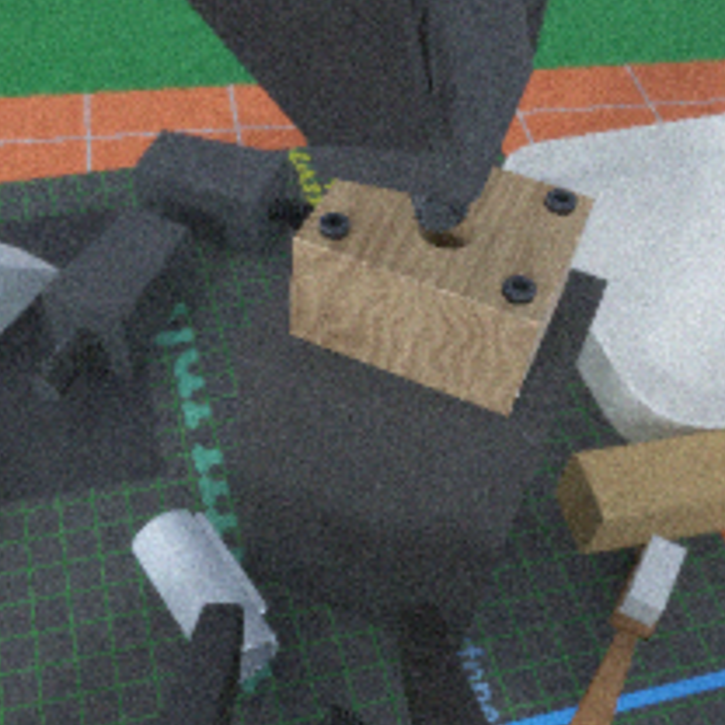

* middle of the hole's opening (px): (446, 229)
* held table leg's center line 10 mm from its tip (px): (434, 172)
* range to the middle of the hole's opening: 17.5 cm
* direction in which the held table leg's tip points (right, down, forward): [0.25, 0.39, 0.89]
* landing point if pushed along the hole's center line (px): (438, 227)
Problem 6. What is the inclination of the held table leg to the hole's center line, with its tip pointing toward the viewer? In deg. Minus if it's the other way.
-15
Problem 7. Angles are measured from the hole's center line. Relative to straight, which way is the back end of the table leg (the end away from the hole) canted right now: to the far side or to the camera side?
Camera side
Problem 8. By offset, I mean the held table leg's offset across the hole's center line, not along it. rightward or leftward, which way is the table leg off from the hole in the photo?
leftward
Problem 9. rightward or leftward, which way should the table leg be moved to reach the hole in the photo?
rightward
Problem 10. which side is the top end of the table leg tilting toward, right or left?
left
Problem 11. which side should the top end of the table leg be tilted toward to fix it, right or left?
right
